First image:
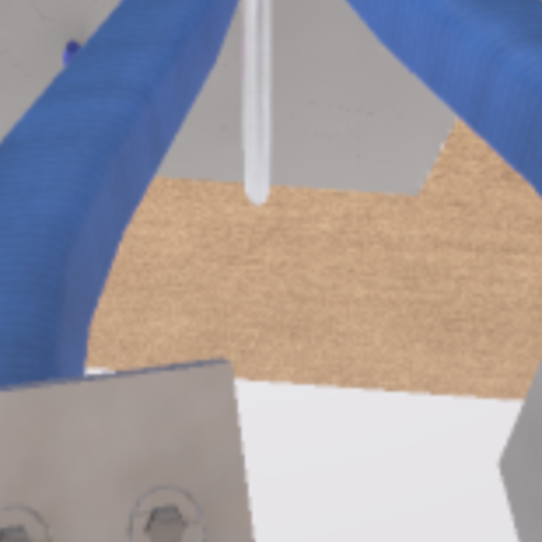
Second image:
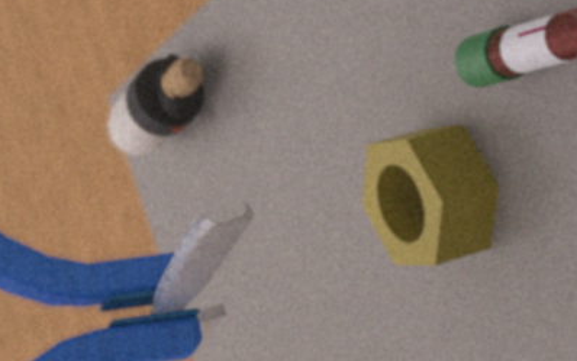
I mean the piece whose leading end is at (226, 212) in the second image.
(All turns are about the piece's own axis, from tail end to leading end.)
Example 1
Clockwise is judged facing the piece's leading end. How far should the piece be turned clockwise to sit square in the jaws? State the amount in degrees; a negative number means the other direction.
+10
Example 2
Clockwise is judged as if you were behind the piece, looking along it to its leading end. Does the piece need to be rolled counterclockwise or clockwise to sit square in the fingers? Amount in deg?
Counterclockwise, 10°
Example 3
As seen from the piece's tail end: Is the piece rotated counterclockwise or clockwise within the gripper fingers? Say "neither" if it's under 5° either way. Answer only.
Clockwise
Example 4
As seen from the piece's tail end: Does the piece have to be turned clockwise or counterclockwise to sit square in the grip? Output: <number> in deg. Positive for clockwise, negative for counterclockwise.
-10
